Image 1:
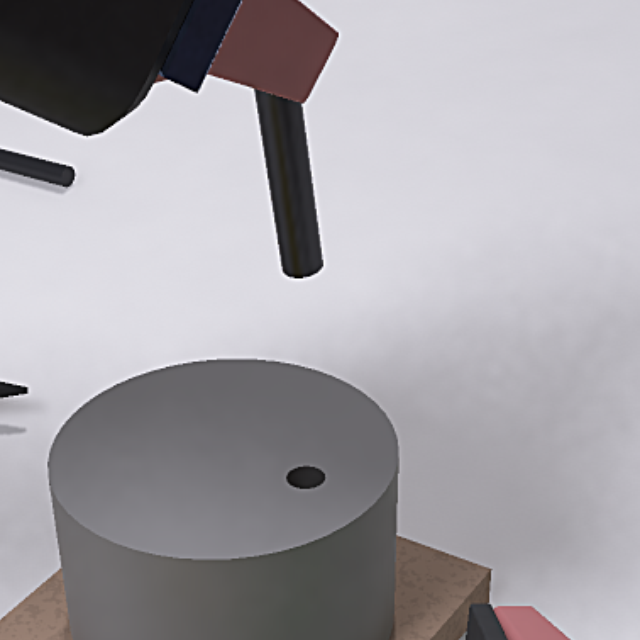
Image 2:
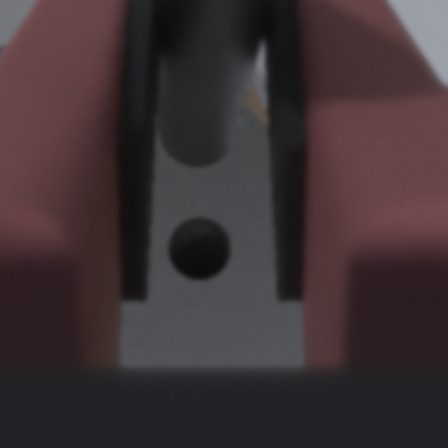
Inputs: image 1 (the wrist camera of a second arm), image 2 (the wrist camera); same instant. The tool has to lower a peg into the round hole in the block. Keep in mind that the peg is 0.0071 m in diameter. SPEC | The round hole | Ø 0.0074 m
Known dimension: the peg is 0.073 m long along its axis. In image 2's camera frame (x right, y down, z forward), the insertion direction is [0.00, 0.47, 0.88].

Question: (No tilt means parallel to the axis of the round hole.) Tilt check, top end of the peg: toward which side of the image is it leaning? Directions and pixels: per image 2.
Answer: Right
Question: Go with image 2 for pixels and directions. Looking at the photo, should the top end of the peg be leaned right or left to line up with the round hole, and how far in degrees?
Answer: Left, 2°
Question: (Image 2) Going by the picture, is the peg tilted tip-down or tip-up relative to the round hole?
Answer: tip-up
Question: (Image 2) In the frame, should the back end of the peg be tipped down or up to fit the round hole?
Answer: up
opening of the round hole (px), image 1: x=305, y=477
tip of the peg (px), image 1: x=302, y=266
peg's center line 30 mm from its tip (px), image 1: x=279, y=106
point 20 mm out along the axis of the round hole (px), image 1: x=304, y=386
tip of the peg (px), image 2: x=197, y=128
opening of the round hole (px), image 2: x=199, y=248
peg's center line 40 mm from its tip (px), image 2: x=211, y=25
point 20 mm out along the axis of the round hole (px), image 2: x=198, y=201
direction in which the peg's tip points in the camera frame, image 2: [-0.03, 0.33, 0.94]
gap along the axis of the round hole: 44.2 mm
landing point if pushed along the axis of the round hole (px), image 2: x=200, y=248
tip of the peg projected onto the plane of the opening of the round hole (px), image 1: x=306, y=477
